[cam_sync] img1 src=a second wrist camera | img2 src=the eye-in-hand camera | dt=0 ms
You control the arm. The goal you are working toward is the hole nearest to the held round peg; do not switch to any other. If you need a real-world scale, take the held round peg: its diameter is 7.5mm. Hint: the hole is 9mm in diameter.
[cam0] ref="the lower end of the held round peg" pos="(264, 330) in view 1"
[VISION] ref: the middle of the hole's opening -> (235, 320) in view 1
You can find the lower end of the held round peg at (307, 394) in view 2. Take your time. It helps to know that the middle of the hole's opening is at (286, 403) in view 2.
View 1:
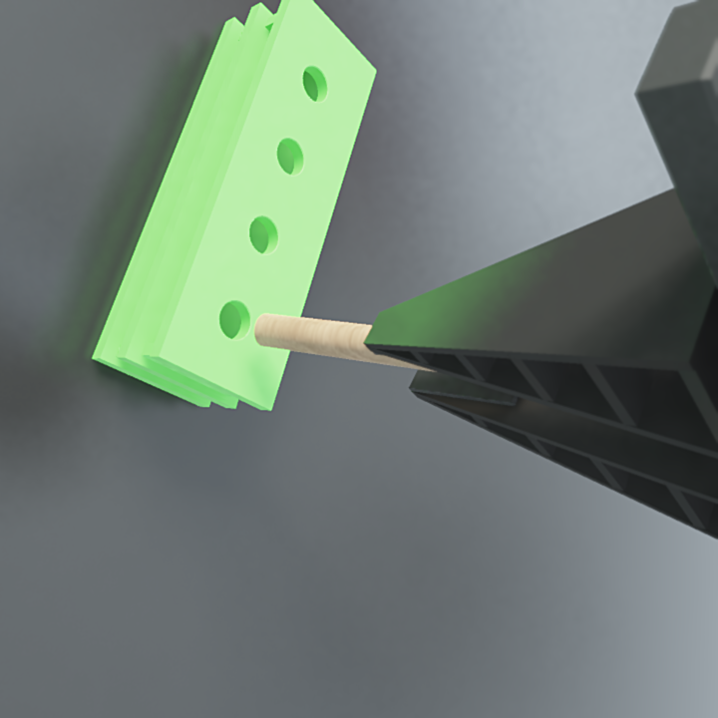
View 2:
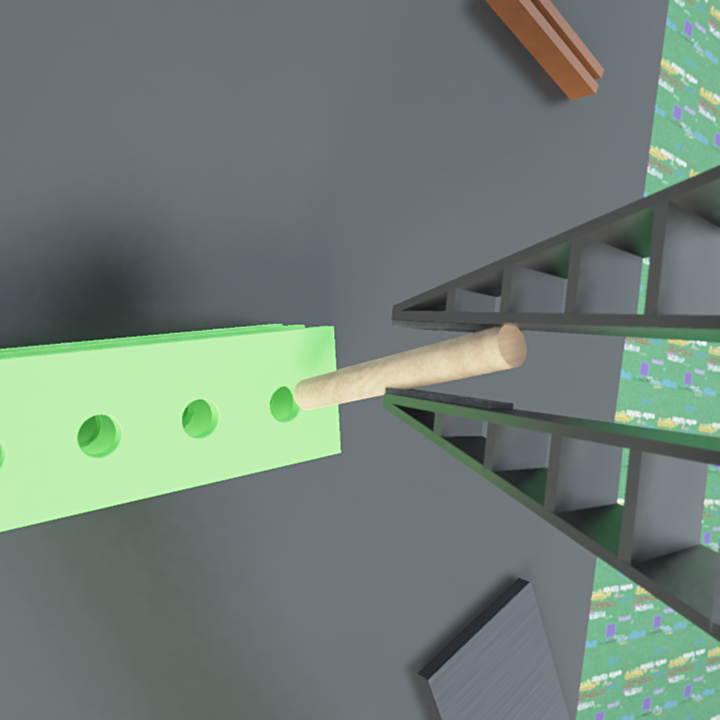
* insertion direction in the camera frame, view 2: [-0.60, -0.06, 0.79]
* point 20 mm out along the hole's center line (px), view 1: (294, 315)
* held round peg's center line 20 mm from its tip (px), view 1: (338, 339)
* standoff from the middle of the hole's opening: 0.0077 m
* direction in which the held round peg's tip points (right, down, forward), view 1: [-0.85, -0.12, 0.52]
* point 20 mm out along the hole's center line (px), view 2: (332, 414)
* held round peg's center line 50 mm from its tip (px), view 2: (459, 358)
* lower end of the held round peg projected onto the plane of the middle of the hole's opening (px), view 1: (243, 331)

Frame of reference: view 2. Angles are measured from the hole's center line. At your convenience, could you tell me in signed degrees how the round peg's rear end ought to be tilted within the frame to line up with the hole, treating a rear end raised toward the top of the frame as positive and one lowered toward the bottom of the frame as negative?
-13.4°

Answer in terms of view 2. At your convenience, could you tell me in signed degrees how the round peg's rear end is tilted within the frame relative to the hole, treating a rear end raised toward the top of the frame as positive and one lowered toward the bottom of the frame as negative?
+13.4°

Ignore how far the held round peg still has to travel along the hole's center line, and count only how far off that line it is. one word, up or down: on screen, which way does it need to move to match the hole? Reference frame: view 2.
down

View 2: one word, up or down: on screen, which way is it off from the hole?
up

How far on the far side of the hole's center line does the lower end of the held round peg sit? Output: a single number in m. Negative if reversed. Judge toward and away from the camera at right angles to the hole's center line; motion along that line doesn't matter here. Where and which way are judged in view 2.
0.0004
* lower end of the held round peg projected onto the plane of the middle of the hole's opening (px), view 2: (290, 391)

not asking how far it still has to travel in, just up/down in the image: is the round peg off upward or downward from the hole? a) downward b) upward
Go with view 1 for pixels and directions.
a

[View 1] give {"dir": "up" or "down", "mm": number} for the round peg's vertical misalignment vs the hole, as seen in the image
{"dir": "down", "mm": 2.7}
